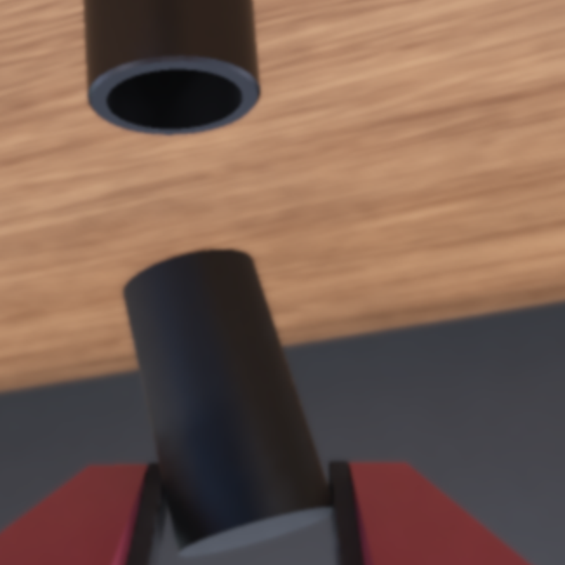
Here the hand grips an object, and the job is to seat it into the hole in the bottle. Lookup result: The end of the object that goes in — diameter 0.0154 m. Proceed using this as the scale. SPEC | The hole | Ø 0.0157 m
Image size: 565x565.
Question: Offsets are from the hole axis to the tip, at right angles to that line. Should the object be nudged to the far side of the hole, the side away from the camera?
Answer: Yes

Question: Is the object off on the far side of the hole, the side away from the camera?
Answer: No

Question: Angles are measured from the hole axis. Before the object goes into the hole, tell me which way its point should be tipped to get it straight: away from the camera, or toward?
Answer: Toward

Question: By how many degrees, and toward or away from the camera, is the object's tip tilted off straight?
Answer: 5 degrees, away from the camera.

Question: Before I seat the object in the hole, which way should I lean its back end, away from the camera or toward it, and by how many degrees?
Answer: Away from the camera, by 5 degrees.

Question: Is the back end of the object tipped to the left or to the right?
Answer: right
